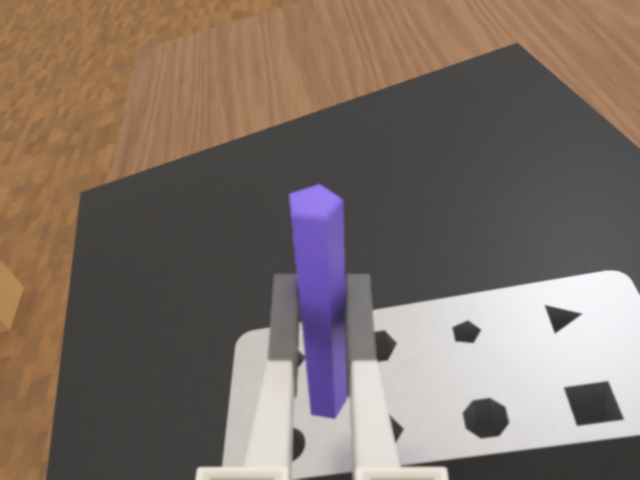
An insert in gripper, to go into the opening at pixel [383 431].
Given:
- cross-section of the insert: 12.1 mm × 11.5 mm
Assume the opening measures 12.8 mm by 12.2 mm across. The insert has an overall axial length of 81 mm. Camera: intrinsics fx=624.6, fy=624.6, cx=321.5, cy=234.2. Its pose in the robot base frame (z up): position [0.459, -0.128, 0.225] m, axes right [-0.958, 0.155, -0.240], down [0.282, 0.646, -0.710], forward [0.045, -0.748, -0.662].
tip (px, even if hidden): [326, 403]
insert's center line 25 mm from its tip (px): [323, 354]
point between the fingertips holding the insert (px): [321, 292]
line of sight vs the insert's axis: 31 deg
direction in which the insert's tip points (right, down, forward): [0.04, 0.72, 0.69]
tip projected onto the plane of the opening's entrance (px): [340, 435]
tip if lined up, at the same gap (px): [372, 398]

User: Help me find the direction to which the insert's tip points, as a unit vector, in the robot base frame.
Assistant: [0.20, -0.04, -0.98]

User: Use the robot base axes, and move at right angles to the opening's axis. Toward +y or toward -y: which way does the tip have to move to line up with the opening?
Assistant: +y

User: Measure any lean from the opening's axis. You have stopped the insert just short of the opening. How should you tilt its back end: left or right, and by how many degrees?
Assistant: Left, 11°

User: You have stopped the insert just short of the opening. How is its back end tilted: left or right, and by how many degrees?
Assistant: Right, 11°

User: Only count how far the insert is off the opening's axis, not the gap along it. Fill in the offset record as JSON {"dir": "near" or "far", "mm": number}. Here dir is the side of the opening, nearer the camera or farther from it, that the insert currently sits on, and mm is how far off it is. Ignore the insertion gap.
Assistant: {"dir": "far", "mm": 4.7}

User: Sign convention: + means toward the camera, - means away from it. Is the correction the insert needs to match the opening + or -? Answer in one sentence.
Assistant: The correction is +.

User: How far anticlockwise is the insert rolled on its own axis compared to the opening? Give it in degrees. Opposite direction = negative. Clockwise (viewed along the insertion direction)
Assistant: +6

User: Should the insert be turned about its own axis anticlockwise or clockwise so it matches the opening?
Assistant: clockwise

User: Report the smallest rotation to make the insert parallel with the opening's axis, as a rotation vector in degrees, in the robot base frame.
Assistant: [2, 11, 0]

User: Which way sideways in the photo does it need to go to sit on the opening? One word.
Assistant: right

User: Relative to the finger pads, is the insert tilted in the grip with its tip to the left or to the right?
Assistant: right

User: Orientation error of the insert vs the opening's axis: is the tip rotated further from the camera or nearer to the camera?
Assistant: further
